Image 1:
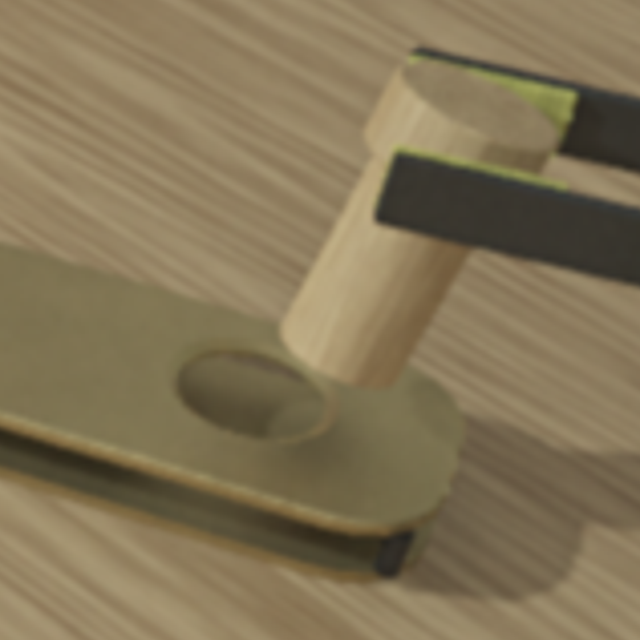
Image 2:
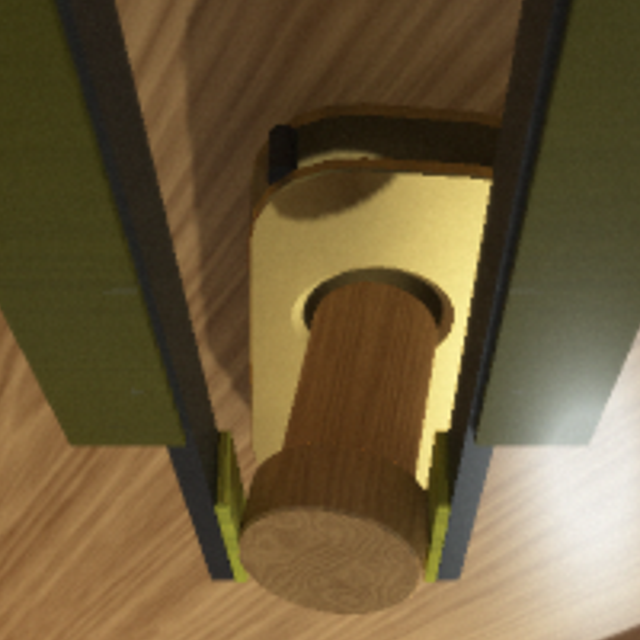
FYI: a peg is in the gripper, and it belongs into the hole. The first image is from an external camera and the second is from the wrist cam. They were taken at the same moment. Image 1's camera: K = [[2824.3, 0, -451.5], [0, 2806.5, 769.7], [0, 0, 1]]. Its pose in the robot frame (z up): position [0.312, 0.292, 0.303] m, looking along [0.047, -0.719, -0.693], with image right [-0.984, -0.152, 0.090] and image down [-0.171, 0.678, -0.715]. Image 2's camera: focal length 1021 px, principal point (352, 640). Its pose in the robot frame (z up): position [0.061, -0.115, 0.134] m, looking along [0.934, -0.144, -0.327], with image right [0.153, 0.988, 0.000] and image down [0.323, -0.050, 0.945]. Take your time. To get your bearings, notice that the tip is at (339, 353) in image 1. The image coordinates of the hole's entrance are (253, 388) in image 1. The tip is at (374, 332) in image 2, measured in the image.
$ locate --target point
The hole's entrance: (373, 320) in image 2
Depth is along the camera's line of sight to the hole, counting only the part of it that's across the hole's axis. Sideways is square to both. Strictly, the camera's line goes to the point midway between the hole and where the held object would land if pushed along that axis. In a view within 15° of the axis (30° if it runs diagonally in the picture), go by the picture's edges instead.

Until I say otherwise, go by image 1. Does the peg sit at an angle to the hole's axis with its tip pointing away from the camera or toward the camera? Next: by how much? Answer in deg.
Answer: 9.6° toward
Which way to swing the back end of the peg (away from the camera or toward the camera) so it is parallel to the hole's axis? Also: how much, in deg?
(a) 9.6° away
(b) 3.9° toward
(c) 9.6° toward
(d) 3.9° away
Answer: c
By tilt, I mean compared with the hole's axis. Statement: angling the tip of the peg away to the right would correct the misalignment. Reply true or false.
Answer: true
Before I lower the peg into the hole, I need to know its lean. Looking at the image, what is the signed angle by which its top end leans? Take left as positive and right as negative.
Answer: -9.4°
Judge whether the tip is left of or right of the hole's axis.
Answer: Right
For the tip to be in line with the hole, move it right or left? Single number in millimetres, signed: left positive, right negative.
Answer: 12.1
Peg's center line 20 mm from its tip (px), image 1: (393, 256)
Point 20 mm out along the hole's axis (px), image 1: (283, 295)
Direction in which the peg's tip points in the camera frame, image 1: [-0.30, 0.75, 0.59]
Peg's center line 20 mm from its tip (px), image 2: (357, 418)
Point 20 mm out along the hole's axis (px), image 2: (373, 412)
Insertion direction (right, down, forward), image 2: [0.00, -0.94, 0.33]
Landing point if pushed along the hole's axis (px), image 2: (374, 278)
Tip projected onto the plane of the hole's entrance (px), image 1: (321, 405)
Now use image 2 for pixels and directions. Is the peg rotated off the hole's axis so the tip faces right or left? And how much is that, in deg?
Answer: 8.6° right
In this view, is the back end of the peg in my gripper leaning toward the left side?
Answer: Yes
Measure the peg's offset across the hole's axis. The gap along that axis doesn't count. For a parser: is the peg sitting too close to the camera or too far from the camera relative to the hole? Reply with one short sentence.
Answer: It is too close to the camera.
